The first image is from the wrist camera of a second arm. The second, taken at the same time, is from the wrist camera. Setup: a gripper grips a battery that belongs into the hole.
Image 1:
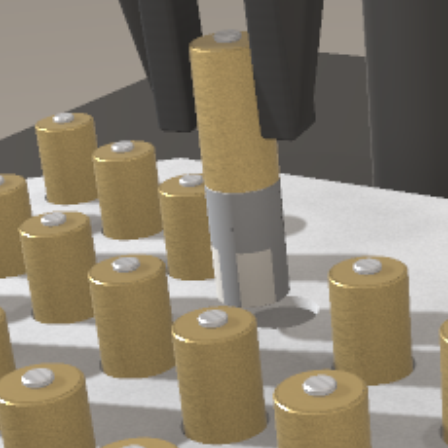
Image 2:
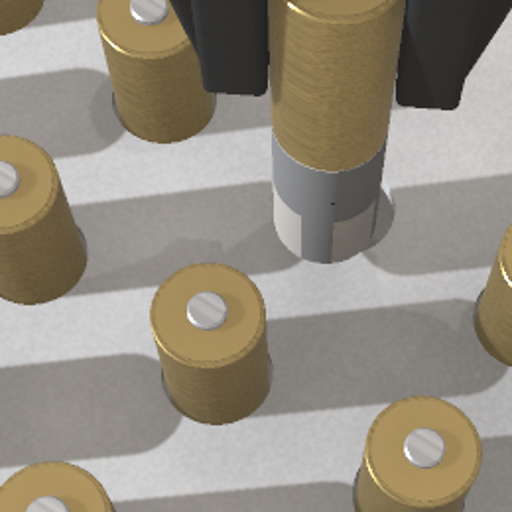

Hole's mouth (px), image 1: (280,311)
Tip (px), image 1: (253,293)
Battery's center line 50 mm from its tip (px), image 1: (228,39)
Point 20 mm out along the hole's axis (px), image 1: (271,218)
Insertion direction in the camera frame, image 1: [0.07, 0.89, 0.45]
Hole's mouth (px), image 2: (342,207)
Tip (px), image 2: (325,219)
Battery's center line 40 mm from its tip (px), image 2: (335,28)
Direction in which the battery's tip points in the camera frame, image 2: [-0.07, 0.28, 0.96]
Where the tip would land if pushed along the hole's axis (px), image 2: (323,240)
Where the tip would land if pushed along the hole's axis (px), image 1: (256,322)
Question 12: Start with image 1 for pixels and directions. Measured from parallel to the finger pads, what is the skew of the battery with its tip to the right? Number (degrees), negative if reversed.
0
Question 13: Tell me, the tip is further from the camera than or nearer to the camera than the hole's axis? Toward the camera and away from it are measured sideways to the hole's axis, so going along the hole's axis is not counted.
Nearer
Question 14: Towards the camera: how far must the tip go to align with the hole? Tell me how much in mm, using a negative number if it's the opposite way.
-4
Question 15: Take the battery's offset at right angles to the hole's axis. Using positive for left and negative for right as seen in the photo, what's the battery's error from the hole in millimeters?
+5 mm
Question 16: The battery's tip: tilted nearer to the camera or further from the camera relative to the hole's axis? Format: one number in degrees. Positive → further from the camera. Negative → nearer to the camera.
0
